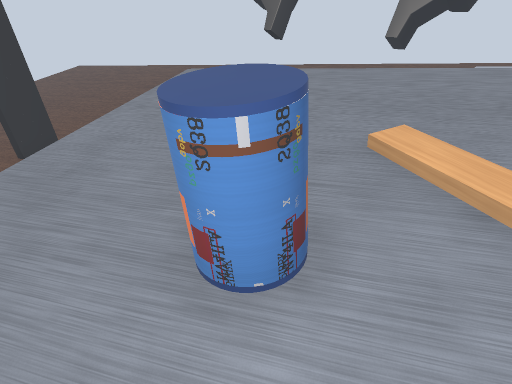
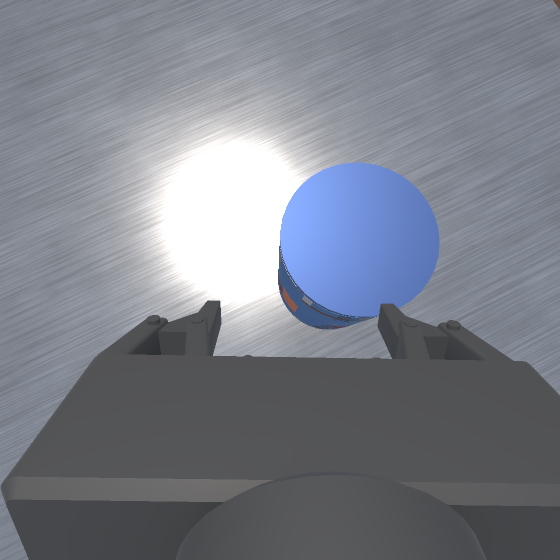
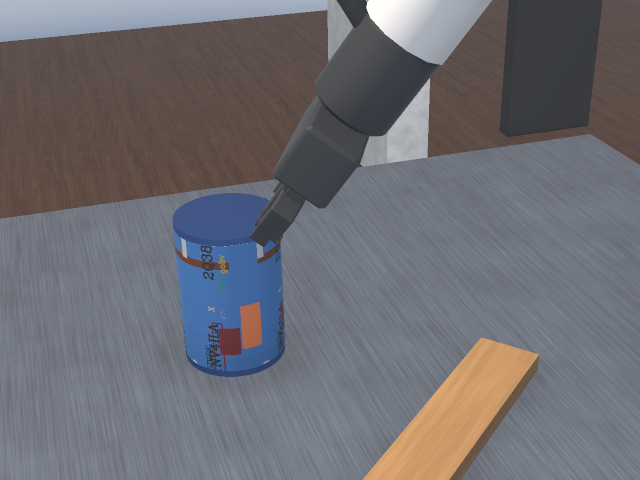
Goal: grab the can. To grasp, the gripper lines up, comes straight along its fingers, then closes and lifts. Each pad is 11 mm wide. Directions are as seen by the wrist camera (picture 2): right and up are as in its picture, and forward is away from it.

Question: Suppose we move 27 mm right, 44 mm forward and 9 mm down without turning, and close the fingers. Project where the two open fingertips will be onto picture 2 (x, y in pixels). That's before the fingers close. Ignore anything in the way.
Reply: (286, 322) and (409, 324)

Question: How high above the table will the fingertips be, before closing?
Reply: 80 mm

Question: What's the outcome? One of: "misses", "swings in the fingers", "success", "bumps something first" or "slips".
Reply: slips

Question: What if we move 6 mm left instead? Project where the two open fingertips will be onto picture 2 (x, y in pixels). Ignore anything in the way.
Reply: (207, 312) and (365, 315)

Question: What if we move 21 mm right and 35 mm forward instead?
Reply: (274, 306) and (402, 308)

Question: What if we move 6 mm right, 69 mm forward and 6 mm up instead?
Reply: (249, 291) and (358, 293)

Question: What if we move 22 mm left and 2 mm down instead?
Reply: (165, 318) and (324, 321)

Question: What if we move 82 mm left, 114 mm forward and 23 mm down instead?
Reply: (128, 332) and (219, 333)

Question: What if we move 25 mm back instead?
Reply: (209, 318) and (397, 322)

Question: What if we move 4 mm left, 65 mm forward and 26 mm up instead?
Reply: (231, 256) and (342, 259)

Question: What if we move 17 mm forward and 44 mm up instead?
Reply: (226, 210) and (369, 213)
